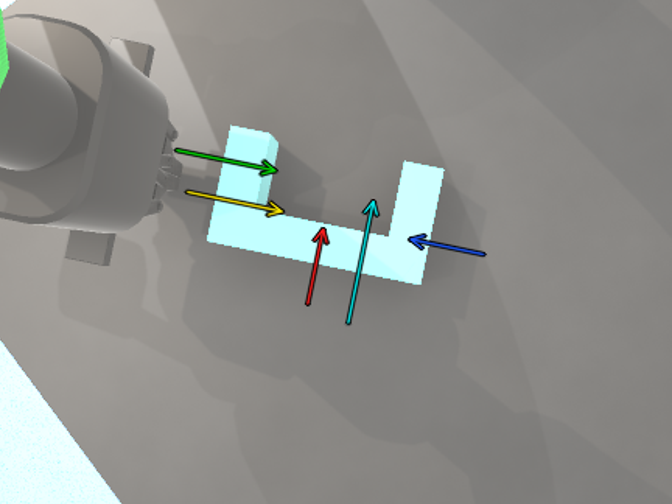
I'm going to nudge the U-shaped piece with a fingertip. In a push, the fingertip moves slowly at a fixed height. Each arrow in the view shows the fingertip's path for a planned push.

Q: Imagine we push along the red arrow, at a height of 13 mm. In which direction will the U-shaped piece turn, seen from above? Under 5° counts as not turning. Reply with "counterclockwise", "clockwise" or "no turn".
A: no turn

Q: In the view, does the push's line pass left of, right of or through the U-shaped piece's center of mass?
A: Through it

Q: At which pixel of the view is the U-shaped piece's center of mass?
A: (324, 220)

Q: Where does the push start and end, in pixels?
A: From (307, 304) to (323, 229)
